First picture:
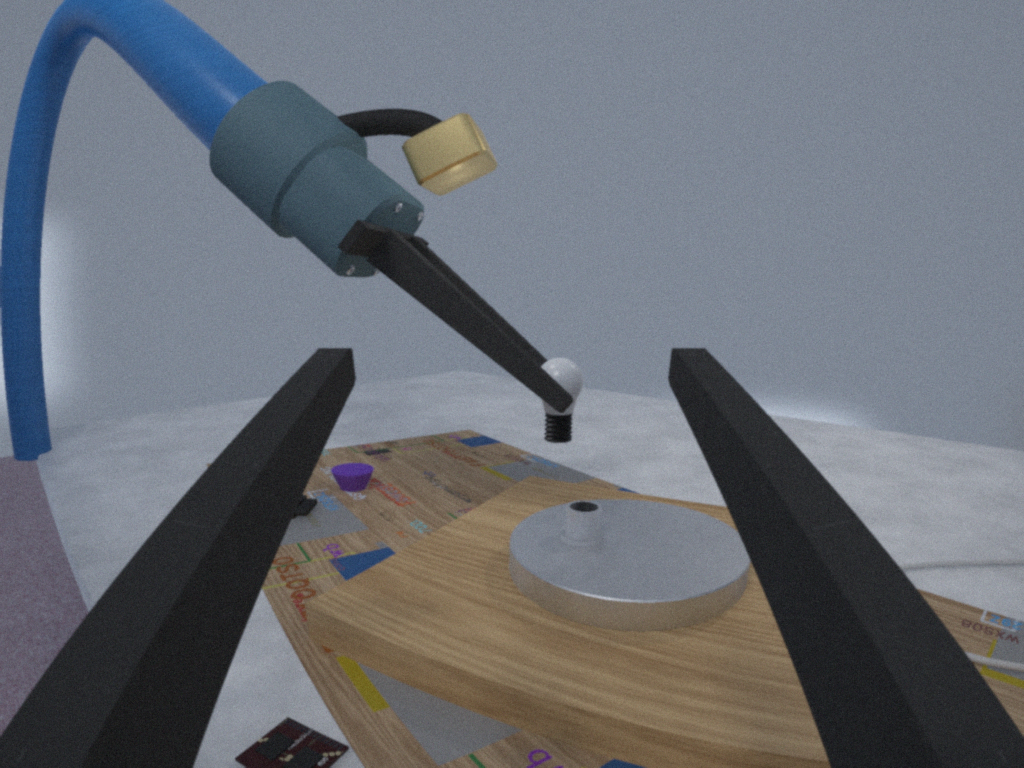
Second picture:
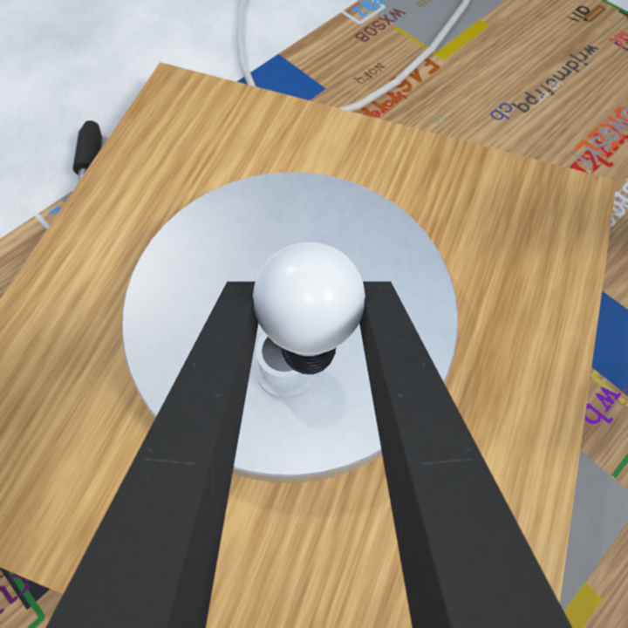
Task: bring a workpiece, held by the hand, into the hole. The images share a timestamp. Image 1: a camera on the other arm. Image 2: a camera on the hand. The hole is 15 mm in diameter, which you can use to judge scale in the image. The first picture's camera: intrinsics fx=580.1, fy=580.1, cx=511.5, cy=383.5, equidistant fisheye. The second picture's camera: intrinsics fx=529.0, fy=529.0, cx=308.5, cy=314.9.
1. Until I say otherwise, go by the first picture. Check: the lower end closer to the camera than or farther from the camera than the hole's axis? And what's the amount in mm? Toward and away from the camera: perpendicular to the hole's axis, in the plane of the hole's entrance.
7.3 mm closer
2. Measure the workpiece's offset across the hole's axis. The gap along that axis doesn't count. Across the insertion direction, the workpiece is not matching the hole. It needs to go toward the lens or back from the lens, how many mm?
Back from the lens, 7.3 mm.
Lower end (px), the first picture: (558, 439)
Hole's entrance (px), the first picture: (584, 506)
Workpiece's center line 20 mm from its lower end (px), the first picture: (559, 399)
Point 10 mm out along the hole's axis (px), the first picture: (585, 488)
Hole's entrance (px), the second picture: (284, 350)
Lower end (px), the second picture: (308, 349)
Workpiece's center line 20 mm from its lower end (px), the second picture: (308, 316)
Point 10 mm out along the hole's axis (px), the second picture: (283, 338)
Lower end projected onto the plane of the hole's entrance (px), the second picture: (308, 392)
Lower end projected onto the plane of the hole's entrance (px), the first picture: (555, 510)
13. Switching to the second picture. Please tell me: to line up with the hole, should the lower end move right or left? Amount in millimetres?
6.9 mm left
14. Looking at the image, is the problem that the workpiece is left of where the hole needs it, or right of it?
It's right of it.
